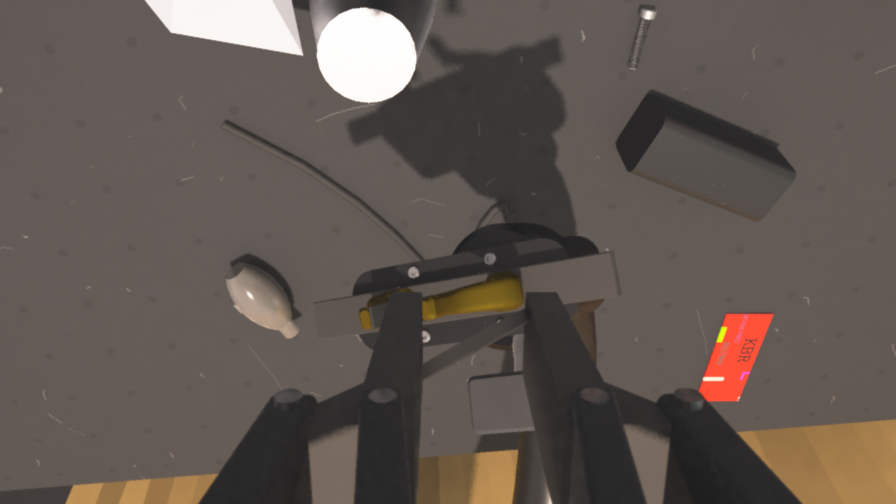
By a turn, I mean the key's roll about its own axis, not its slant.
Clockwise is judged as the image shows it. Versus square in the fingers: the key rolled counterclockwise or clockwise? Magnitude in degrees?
counterclockwise, 28 degrees

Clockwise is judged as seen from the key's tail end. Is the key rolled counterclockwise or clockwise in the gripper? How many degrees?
counterclockwise, 28 degrees

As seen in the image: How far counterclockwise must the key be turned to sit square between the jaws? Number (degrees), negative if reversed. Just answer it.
-28
